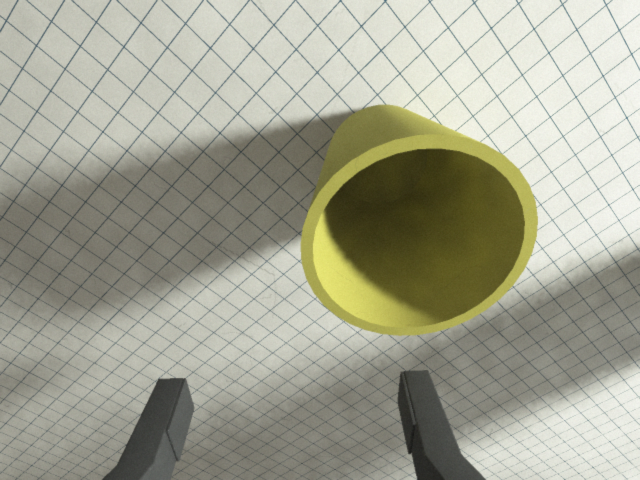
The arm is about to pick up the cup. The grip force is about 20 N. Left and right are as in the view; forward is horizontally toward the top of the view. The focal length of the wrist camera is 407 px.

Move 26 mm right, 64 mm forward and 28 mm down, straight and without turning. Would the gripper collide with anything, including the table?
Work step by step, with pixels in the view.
Path of the gripper's tip: (294, 389) to (375, 176)
Height above the table: 81 mm to 52 mm
After 18 mm, a finger hits the cup at (419, 334).
Answer: Yes

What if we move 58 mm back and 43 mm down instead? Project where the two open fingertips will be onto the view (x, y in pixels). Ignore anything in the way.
(232, 397) and (371, 393)

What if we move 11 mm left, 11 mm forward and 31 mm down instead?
(178, 306) and (358, 301)
